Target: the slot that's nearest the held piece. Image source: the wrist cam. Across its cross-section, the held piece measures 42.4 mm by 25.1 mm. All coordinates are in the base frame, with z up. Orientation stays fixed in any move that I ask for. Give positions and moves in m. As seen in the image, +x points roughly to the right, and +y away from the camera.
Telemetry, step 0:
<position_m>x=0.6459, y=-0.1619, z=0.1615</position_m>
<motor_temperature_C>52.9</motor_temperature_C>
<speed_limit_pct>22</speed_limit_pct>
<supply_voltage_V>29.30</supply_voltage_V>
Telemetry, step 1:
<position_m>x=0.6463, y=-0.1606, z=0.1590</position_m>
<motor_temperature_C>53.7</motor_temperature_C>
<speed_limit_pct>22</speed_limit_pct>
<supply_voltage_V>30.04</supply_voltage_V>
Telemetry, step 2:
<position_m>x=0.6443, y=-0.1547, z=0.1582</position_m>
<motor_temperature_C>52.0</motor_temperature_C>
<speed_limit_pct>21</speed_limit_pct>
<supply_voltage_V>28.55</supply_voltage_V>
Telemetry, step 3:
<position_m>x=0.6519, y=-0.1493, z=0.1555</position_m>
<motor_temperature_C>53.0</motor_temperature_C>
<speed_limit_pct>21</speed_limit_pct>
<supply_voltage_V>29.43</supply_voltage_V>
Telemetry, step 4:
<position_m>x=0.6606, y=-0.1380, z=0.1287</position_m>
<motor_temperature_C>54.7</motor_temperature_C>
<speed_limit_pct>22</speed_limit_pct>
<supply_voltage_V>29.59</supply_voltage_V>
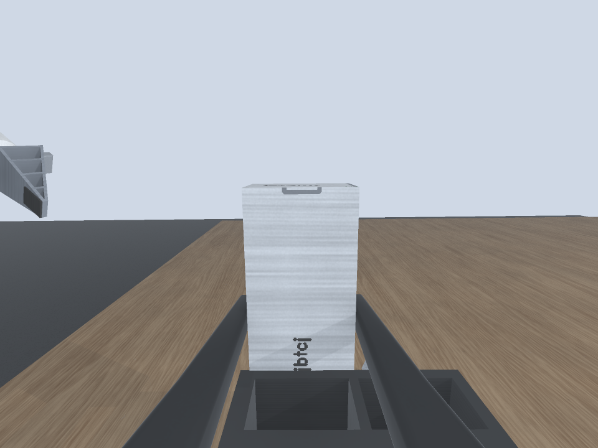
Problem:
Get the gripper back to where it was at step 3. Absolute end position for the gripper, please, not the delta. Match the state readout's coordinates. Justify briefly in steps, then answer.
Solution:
Now at x=0.6606, y=-0.1380, z=0.1287
Move by x=-0.0087, y=-0.0113, z=0.0268
x: 0.6606 - 0.0087 = 0.6519
y: -0.1380 - 0.0113 = -0.1493
z: 0.1287 + 0.0268 = 0.1555
=> x=0.6519, y=-0.1493, z=0.1555
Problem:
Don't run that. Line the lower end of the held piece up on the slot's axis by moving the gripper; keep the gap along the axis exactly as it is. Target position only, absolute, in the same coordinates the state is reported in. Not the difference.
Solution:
x=0.6606, y=-0.1380, z=0.1287
